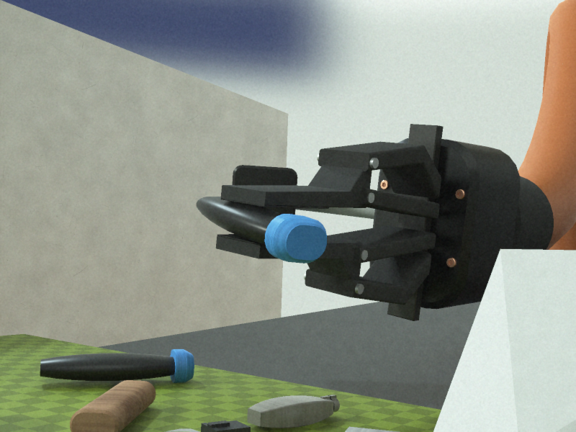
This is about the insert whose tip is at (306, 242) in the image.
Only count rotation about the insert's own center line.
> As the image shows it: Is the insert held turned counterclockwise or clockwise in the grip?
Clockwise
